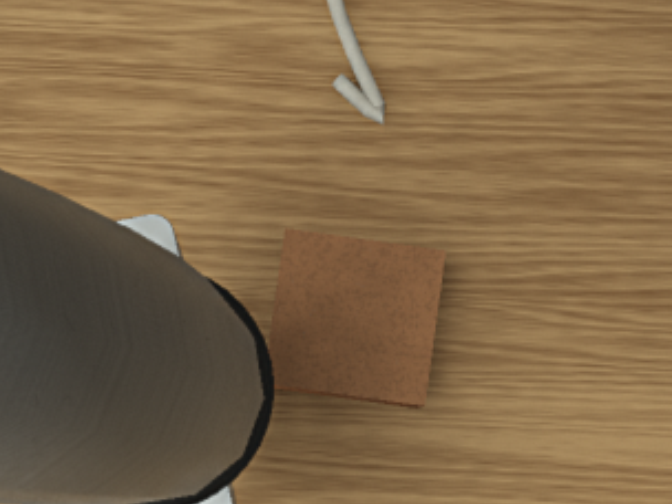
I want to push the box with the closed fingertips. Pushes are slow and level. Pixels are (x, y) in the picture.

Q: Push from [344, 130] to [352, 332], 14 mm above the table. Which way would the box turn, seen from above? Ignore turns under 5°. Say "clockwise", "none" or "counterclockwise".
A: none
